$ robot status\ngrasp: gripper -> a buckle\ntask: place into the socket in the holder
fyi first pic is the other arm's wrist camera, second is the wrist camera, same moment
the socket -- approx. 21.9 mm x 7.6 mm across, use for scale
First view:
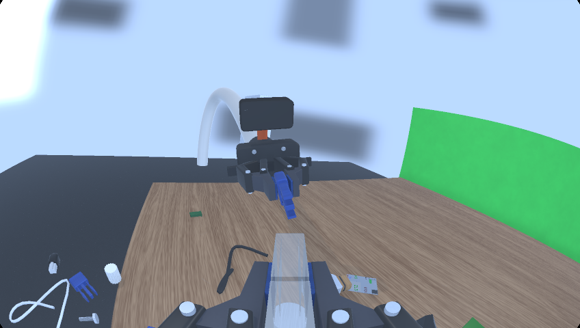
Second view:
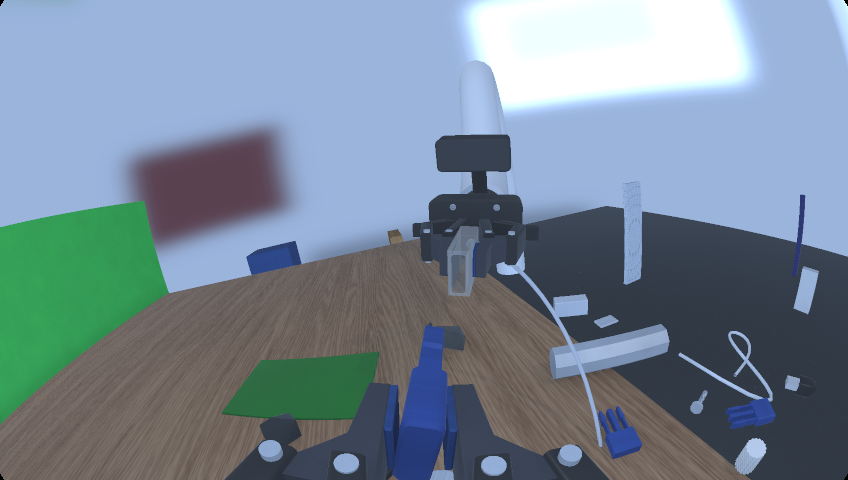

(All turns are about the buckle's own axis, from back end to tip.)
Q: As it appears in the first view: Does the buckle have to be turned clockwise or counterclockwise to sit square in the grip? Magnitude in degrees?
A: clockwise, 7.4°
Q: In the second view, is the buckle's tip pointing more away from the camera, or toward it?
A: away
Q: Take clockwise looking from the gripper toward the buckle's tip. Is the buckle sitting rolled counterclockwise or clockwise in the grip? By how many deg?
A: clockwise, 7.4°
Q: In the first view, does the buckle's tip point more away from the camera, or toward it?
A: toward
